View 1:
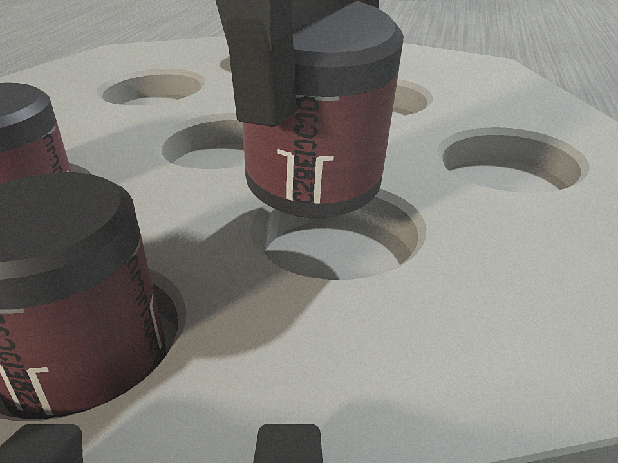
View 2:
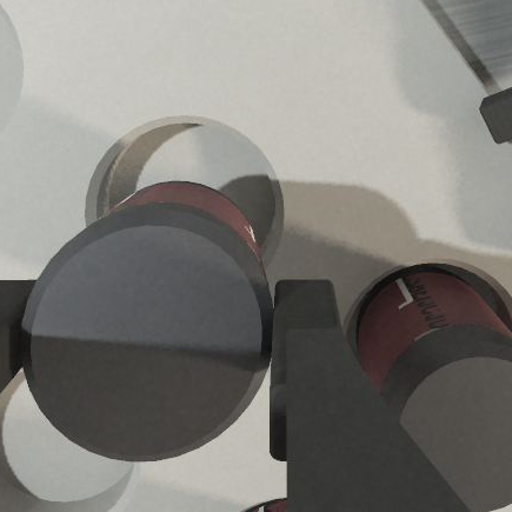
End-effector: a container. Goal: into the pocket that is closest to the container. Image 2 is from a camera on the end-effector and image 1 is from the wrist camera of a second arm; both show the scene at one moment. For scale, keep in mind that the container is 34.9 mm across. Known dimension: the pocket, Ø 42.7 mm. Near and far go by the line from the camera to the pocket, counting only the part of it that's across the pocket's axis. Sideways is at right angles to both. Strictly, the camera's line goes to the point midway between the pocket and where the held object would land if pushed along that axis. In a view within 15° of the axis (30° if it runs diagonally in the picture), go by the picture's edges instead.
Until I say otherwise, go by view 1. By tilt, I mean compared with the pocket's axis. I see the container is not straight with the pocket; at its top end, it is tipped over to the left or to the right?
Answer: It is tipped to the right.
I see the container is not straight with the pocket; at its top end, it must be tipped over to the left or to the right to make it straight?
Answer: It must be tipped to the left.
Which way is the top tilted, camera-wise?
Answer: Toward the camera.
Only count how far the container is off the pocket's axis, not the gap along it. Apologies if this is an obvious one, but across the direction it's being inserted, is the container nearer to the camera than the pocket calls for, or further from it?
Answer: further
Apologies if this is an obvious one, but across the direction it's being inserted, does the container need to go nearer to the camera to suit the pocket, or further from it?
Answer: nearer
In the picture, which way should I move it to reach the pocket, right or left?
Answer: right
